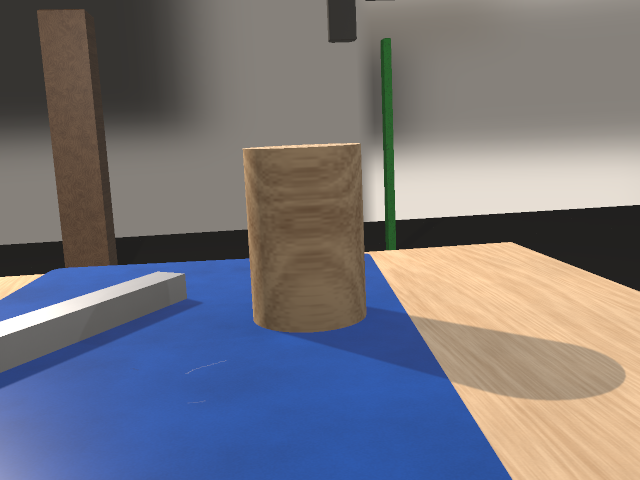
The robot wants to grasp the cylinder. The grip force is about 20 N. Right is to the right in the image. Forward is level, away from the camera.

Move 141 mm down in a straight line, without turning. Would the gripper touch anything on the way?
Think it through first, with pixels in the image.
Path of the gripper's tip: (359, 23) to (369, 319)
Height above the table: 140 mm to -1 mm
After 133 mm, the body of the gripper hits the cylinder at (356, 145).
Answer: Yes
